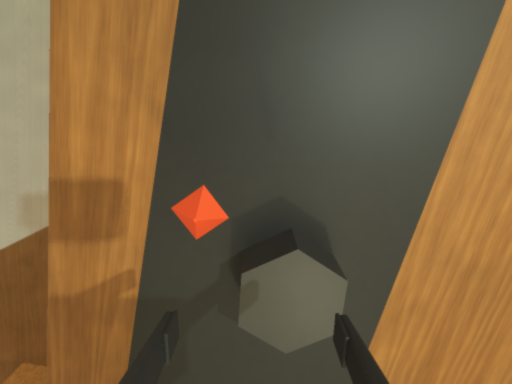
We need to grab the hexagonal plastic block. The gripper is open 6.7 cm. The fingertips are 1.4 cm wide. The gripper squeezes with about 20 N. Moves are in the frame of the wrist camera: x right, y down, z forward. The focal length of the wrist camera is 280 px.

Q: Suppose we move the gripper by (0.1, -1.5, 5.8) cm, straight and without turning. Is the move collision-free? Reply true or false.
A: true

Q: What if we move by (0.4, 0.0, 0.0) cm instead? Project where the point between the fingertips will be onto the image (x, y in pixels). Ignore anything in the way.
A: (264, 324)
